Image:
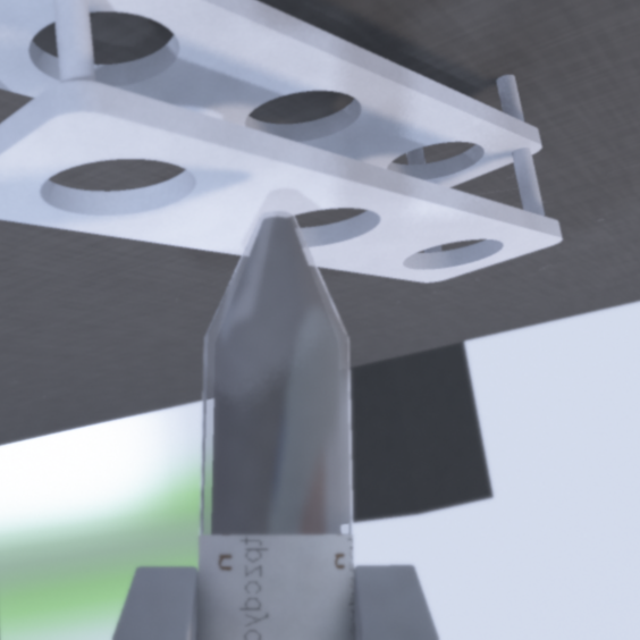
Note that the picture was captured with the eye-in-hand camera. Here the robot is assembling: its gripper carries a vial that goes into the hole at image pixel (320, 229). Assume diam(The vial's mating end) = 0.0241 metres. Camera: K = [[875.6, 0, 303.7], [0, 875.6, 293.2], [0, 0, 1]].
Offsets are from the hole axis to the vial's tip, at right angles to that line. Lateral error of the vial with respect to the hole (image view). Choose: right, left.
Left
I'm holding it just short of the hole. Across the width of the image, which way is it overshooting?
To the left.
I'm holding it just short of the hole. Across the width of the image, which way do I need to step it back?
To the right.
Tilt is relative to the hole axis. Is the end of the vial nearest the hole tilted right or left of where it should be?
right
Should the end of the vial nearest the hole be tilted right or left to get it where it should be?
left
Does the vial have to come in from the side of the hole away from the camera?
No
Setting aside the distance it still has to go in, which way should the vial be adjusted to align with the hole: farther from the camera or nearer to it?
Farther
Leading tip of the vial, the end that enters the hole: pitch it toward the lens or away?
Toward the lens
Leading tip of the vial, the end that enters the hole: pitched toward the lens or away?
Away
